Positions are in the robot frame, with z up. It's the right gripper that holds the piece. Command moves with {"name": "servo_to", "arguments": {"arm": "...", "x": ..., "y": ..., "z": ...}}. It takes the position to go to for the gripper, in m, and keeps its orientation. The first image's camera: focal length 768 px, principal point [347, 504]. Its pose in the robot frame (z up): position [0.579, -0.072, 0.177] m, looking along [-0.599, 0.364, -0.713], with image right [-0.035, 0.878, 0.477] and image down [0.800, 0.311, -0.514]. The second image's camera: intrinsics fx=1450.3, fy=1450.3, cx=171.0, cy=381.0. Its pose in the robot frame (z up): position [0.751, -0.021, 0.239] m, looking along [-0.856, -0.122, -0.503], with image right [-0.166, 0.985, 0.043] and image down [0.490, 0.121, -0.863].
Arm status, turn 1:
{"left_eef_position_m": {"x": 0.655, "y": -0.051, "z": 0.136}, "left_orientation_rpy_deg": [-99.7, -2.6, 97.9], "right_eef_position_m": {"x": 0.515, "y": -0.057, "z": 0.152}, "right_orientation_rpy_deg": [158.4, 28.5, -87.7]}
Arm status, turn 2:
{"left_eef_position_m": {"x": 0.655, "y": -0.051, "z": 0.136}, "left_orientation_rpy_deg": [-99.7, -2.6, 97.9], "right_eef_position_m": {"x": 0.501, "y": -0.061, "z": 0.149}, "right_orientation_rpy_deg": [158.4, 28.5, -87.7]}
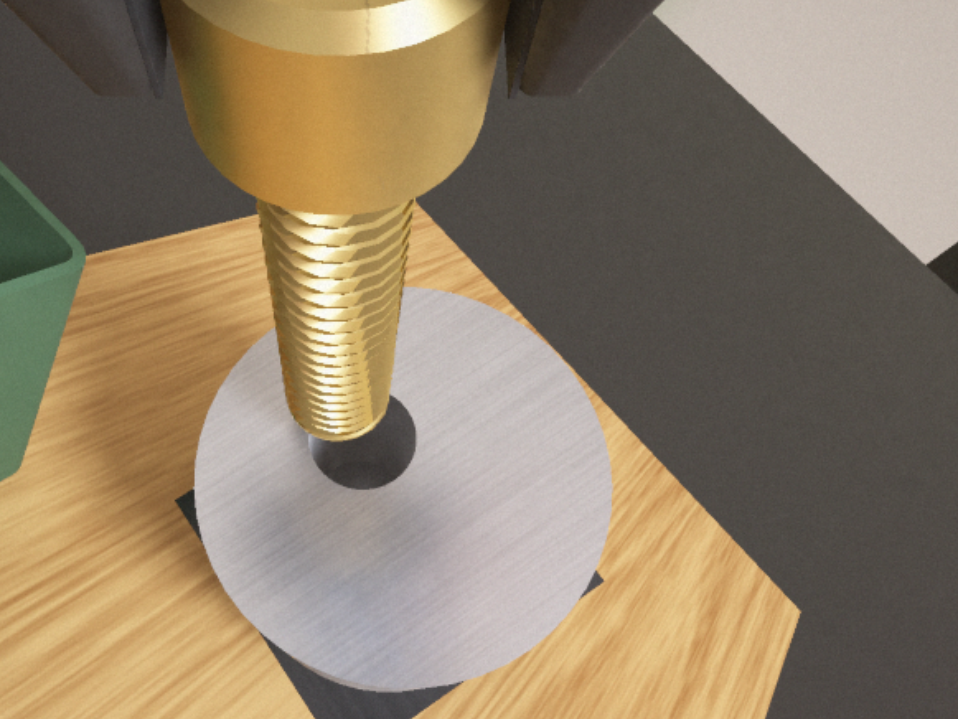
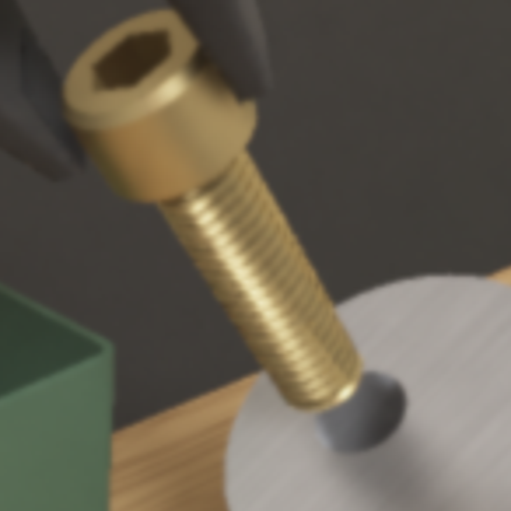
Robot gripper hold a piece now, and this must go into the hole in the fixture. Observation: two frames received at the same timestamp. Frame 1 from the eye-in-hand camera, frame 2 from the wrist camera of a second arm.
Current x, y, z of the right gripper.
{"x": 0.501, "y": -0.061, "z": 0.149}
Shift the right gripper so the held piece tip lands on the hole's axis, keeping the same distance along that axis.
{"name": "servo_to", "arguments": {"arm": "right", "x": 0.506, "y": -0.055, "z": 0.150}}
